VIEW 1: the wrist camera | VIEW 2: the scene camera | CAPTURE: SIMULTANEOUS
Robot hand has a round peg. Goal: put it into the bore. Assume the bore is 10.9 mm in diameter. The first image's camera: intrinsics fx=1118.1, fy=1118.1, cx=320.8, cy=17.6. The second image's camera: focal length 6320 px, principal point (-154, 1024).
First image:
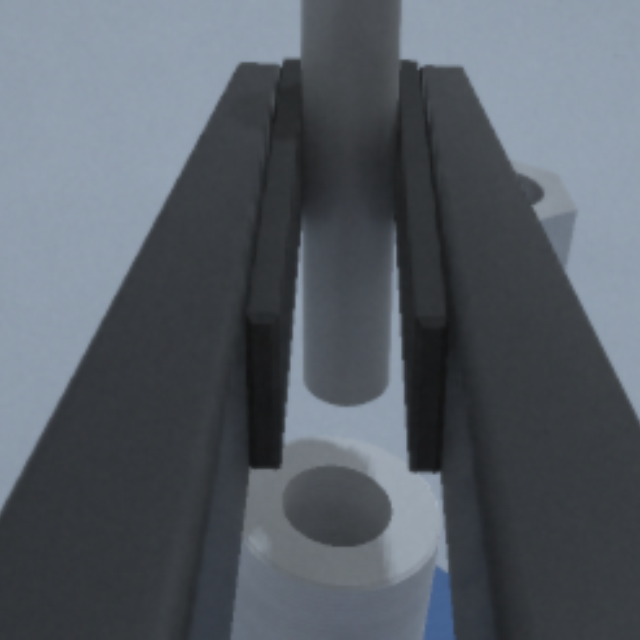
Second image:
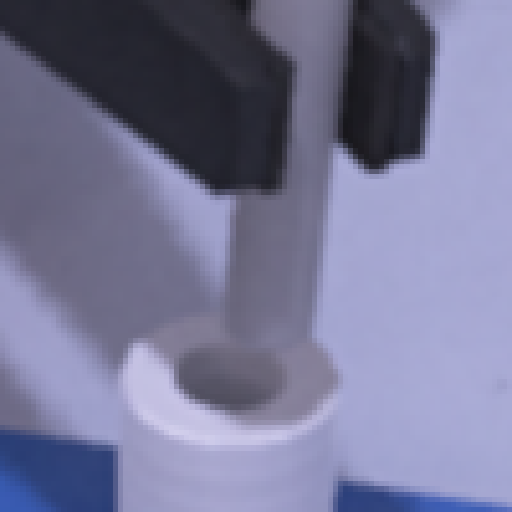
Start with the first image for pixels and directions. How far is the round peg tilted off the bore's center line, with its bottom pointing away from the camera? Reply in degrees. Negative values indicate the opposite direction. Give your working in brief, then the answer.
If it were straight, the round peg would be seen about 54° from end-on
It's seen about 50° from end-on
Its upper end leans 54 - 50 = 4° towards the camera, so its bottom points away from the camera
Final answer: 4

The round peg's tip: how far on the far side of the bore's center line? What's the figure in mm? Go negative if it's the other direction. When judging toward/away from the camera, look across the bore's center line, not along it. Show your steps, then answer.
The first image: bottom at (346, 382), bore at (337, 504)
The second image: bottom at (267, 331), bore at (230, 376)
Let g be the gap along the axis, d the offset away from the first image's camera, and s the offset to the right in the first image
s ≈ -0.7 mm
In the first image it looks 11.2 mm out along the axis: 0.75 g + 0.66 d = 11.2
In the second image it looks 4.2 mm out along the axis: 0.8 g - 0.55 d - 0.25 s = 4.2
Solving: g = 9.4 mm, d = 6.3 mm
Final answer: 6.3
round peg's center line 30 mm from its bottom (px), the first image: (349, 115)
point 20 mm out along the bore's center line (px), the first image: (360, 329)
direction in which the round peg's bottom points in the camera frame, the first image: [0.00, 0.93, 0.38]
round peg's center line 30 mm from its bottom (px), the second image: (298, 41)
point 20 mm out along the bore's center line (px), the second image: (237, 201)
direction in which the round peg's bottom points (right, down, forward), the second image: [-0.05, 0.80, 0.60]
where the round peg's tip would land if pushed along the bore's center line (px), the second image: (263, 413)
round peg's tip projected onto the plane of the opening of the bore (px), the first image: (336, 459)

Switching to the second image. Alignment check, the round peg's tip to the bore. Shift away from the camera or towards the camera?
away

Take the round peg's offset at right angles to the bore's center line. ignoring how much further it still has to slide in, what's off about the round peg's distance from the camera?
it's too close

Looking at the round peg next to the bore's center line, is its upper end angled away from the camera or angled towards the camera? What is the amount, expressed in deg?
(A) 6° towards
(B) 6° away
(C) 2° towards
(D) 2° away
B
